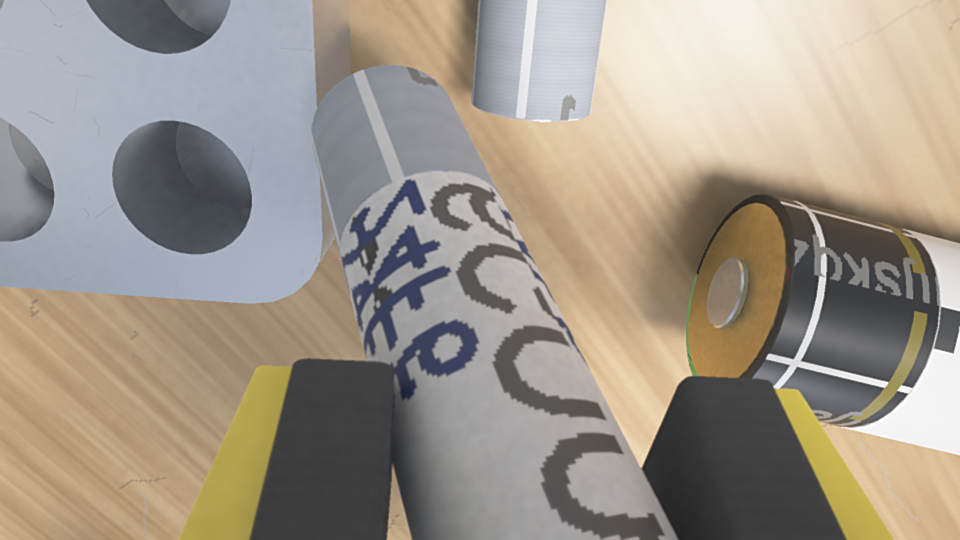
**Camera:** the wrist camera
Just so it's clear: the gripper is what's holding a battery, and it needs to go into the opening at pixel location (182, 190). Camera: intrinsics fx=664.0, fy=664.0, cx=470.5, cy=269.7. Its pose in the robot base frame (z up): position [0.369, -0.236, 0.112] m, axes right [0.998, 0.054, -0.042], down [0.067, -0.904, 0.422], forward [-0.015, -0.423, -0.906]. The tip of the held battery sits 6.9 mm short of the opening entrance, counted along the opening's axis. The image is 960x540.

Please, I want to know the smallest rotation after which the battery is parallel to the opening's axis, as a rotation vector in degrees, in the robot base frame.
[-21, -21, 0]
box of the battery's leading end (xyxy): [310, 63, 453, 186]
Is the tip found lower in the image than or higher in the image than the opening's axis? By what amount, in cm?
higher, 1.07 cm
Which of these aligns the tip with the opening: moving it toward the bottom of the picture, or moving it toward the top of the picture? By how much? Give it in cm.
down, 1.07 cm
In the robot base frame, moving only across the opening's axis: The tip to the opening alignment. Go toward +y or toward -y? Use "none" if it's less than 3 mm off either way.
-y
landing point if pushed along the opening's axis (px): [392, 117]
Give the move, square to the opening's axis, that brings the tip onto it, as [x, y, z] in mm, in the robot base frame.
[-30.4, -12.4, 0.0]
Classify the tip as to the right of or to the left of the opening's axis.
right
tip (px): [384, 129]
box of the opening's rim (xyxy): [112, 120, 251, 254]
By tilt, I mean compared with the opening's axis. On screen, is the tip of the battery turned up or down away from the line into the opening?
up
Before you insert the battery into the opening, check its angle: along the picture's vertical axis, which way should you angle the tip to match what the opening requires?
Down
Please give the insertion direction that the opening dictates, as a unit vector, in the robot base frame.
[0.00, 0.00, -1.00]
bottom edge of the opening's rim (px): [194, 254]
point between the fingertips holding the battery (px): [524, 430]
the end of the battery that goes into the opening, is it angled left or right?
left
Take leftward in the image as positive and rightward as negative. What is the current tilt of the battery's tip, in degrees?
20°
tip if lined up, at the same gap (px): [160, 206]
